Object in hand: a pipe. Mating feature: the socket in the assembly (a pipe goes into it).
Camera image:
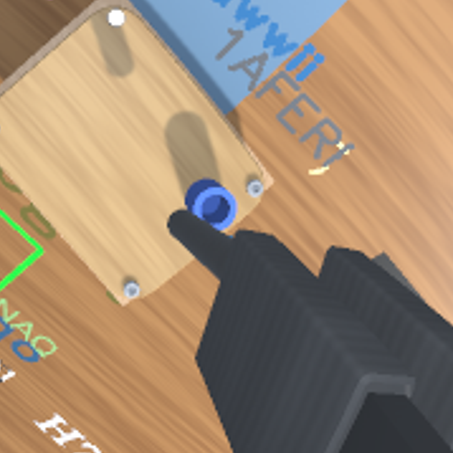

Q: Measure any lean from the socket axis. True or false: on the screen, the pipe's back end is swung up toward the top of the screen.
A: True
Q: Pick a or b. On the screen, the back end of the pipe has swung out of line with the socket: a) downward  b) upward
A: b
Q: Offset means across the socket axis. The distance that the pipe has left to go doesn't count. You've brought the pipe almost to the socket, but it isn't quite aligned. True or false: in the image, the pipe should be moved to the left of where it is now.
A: False
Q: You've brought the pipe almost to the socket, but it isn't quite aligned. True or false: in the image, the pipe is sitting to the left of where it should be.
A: True
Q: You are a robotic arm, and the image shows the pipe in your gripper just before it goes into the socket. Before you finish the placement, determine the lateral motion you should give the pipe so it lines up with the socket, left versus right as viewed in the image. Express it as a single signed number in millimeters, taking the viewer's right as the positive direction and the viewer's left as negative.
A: +12.2 mm
